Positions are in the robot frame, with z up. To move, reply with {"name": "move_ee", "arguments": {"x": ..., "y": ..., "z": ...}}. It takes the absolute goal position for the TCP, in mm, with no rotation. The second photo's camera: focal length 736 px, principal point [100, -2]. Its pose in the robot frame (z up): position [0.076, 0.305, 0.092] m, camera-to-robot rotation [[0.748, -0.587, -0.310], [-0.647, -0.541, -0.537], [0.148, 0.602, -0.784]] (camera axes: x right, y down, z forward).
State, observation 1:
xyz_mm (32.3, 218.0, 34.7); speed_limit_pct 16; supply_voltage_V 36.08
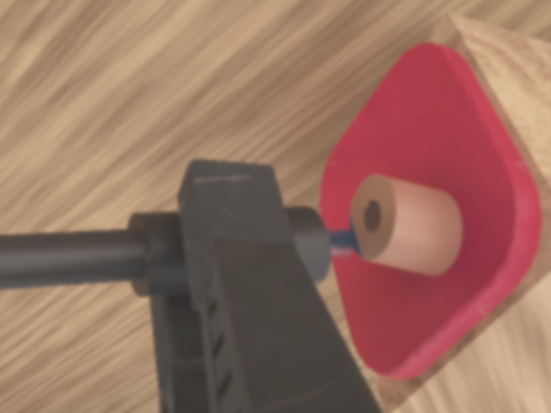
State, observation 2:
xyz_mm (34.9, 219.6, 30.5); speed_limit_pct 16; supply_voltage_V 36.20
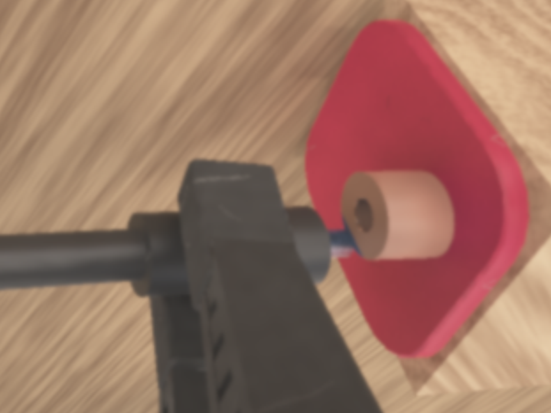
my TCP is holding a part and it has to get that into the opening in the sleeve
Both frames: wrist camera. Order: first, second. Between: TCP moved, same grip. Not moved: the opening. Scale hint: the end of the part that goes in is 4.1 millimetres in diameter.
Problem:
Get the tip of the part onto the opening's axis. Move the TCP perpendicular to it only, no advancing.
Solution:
{"name": "move_ee", "arguments": {"x": 39.9, "y": 223.7, "z": 30.5}}
